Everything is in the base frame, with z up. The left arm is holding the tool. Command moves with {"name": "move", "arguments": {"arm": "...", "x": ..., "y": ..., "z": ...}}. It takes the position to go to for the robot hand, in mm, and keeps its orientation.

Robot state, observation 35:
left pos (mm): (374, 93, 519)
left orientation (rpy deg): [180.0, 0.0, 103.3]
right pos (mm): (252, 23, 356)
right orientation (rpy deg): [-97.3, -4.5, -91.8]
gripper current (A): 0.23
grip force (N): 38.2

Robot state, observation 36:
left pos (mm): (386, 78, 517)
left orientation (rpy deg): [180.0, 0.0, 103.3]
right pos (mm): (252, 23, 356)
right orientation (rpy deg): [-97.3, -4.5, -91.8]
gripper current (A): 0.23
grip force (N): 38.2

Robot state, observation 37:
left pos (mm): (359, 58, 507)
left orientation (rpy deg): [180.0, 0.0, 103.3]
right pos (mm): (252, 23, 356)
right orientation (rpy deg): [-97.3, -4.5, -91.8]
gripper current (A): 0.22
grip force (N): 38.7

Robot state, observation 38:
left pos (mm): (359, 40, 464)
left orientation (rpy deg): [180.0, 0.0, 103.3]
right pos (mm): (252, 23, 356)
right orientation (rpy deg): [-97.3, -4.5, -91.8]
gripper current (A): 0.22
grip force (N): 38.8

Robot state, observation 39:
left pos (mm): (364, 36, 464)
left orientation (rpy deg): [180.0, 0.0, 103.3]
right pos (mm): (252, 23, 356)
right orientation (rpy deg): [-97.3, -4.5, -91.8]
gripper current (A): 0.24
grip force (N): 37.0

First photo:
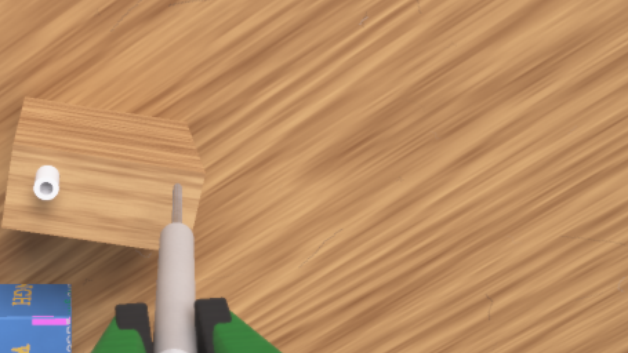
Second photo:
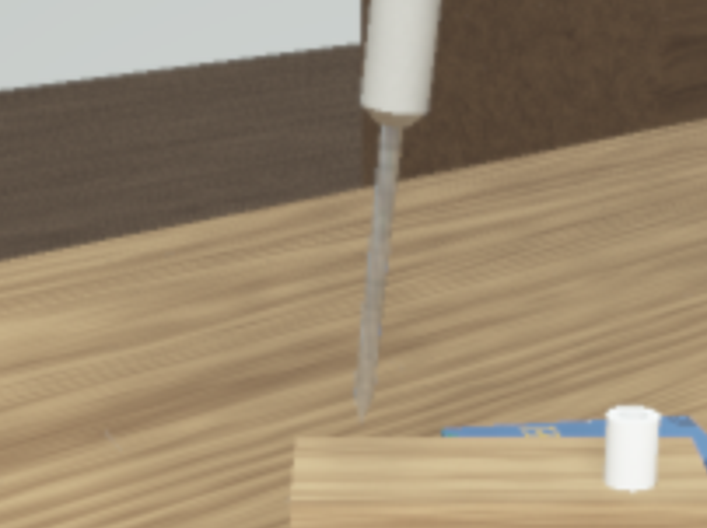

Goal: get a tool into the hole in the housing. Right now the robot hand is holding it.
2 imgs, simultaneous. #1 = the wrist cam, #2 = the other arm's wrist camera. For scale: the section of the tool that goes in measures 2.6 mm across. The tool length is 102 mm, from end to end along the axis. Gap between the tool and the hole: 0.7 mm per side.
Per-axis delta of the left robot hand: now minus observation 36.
(-22, -42, -53)
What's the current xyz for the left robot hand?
(364, 36, 464)
